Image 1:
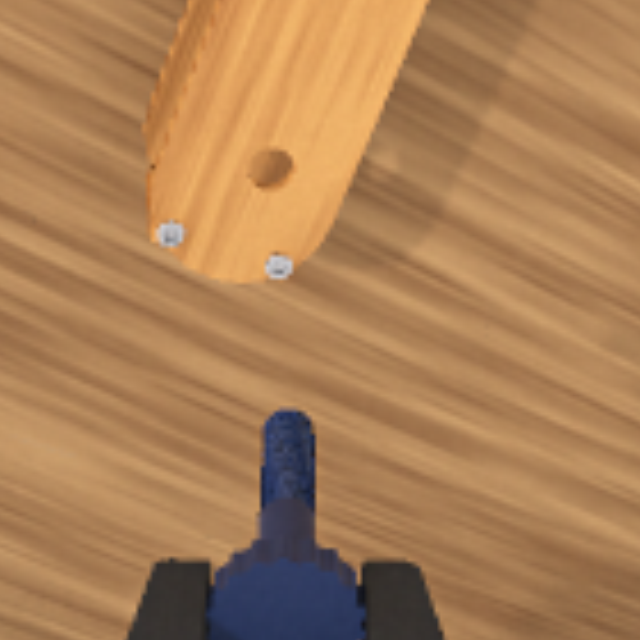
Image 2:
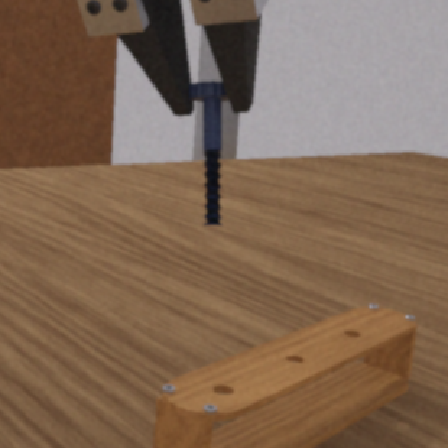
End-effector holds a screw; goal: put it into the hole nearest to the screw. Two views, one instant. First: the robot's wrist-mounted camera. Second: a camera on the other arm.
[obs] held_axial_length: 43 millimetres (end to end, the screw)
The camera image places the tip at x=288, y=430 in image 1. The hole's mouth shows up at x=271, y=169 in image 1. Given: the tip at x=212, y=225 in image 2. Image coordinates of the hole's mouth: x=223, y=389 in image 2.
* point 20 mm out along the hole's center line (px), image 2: x=228, y=332
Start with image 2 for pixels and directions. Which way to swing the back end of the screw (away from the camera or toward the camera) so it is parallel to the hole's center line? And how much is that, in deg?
11 deg toward
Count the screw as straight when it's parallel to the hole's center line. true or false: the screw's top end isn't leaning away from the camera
false
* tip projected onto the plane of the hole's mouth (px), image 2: x=200, y=398
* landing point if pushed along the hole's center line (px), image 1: x=241, y=227
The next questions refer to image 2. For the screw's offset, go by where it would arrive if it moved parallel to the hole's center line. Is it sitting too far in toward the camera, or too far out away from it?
Too far in toward the camera
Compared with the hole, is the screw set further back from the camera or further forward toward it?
Further forward
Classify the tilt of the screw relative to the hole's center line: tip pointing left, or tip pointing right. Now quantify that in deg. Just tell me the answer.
5 deg right
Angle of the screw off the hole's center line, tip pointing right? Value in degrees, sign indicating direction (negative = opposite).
5
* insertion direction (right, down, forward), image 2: [-0.06, 0.98, 0.17]
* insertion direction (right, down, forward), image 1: [-0.14, -0.35, 0.93]
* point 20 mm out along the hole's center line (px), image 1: x=288, y=224
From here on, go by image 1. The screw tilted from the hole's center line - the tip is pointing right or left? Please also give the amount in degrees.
5 deg right
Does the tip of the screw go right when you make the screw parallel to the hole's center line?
no
